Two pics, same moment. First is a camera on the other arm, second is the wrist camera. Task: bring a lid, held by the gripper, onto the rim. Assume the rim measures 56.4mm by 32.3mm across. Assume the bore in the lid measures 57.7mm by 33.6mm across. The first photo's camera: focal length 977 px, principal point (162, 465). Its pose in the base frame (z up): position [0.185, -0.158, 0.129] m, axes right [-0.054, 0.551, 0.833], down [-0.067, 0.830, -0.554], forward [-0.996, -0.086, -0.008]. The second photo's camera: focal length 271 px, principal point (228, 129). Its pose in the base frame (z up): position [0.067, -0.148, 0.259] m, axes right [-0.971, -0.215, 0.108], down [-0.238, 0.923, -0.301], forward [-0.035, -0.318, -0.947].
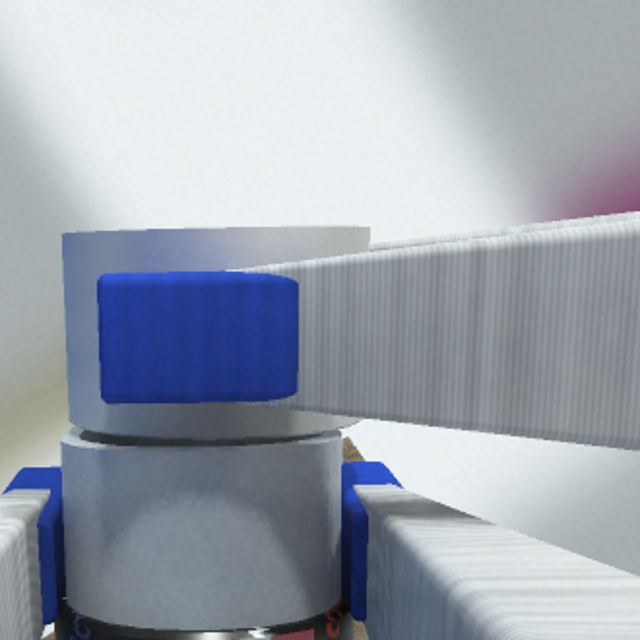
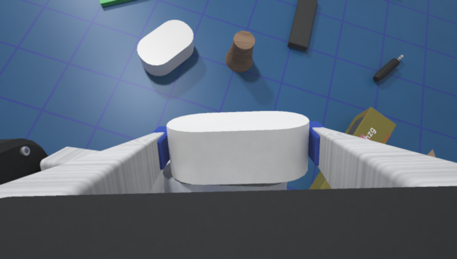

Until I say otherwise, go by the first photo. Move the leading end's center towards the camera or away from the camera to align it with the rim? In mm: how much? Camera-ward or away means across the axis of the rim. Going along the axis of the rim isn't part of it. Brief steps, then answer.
The first photo: leading end at (215, 398), rim at (200, 423)
The second photo: leading end at (238, 166), rim at (225, 169)
Let g be the gap along the axis, d the offset away from the first photo's camera, and s the offset to the right in the first photo
s ≈ 2.1 mm
In the first photo it looks 3.2 mm out along the axis: 1.0 g + 0.1 d = 3.2
In the second photo it looks 6.0 mm across the axis (right is positive): 1.0 d - 0.02 s = 6.0
Solving: g = 2.6 mm, d = 6.0 mm
Answer: towards, 6.0 mm

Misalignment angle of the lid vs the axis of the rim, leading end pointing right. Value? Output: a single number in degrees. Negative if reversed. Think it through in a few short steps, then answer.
Leading end at (215, 398)
20 mm back along its center line: (214, 246)
If it were straight, that would be at (213, 246)
The difference has a component of 0.8 px right
At about 7.66 px/mm, that's 0.8 / 7.66 = 0.1 mm
Its back end leans asin(0.1 / 20) = 0° that way
Answer: 0

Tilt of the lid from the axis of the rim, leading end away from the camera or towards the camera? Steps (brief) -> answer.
If it were straight, the lid would be seen about 86° from end-on
It's seen about 82° from end-on
Its back end leans 86 - 82 = 4° towards the camera, so its leading end points away from the camera
Answer: away
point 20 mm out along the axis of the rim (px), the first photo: (197, 264)
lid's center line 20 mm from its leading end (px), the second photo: (237, 123)
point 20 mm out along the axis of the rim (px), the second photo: (226, 127)
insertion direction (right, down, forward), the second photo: [-0.03, 0.97, 0.25]
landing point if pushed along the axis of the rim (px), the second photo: (238, 172)
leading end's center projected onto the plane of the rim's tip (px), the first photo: (215, 418)
